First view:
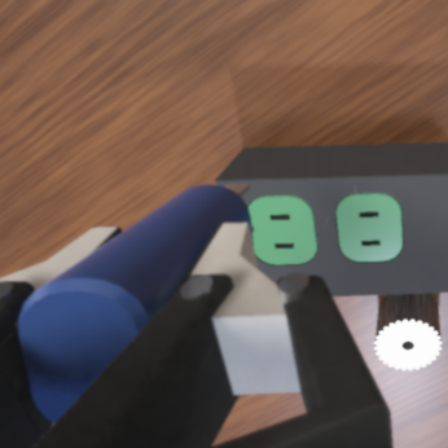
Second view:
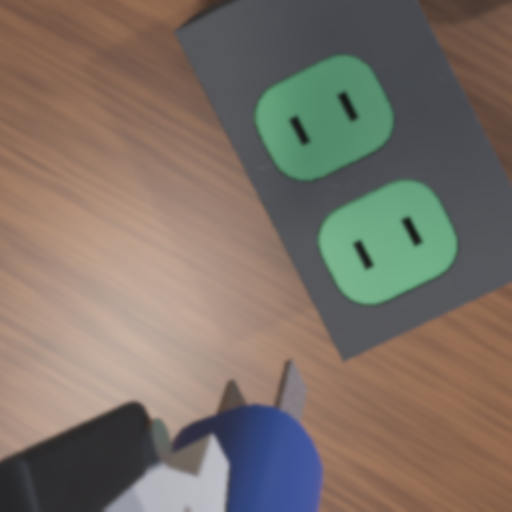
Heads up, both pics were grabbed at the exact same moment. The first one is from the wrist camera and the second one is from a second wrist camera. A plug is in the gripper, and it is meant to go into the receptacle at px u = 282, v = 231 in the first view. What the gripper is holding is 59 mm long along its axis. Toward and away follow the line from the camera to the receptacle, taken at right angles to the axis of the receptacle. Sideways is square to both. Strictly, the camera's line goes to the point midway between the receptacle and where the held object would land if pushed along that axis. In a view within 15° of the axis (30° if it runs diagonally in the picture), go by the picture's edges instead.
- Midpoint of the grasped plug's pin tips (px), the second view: (267, 383)
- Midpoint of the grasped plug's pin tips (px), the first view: (241, 207)
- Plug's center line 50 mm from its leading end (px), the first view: (126, 322)
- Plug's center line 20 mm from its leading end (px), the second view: (240, 478)
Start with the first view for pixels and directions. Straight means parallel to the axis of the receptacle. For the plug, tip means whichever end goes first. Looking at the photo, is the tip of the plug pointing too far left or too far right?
It's pointing too far right.
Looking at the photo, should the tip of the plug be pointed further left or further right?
It should be pointed further left.
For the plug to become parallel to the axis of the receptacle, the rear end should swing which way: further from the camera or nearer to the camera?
Further
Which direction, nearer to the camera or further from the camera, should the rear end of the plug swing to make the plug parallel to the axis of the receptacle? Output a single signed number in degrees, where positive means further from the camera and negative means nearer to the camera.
+9
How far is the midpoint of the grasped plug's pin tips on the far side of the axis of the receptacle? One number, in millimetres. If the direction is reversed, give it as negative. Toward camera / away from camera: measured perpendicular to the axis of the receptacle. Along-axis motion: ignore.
-25.3
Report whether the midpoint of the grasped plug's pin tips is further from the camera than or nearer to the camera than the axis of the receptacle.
Nearer
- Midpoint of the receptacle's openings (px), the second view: (387, 243)
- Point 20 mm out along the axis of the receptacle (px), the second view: (400, 291)
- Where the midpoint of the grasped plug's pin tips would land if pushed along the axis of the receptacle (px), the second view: (274, 294)
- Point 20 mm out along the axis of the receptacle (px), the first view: (264, 268)
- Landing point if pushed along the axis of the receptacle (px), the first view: (273, 160)
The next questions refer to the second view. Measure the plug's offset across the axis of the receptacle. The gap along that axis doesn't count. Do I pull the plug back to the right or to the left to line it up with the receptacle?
right
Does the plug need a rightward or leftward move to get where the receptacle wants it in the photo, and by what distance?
Rightward, 27.5 mm
